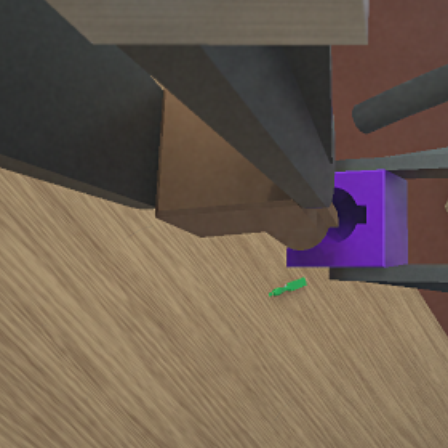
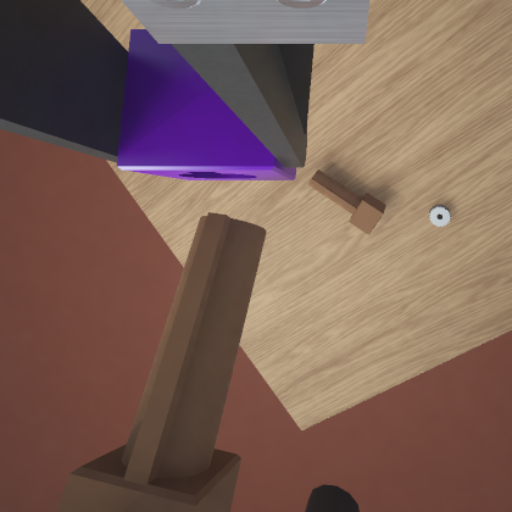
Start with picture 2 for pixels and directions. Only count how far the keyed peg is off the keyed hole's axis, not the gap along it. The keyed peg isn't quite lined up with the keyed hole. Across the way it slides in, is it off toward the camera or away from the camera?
away
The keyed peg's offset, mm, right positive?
4.8 mm
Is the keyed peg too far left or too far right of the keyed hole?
right
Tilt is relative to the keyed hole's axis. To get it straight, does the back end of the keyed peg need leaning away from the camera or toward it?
Away from the camera
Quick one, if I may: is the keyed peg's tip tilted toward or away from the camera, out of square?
Away
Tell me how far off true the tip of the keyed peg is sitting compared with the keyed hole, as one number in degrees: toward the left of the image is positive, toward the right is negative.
-13°
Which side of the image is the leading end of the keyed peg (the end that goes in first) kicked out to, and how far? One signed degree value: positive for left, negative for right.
-13°
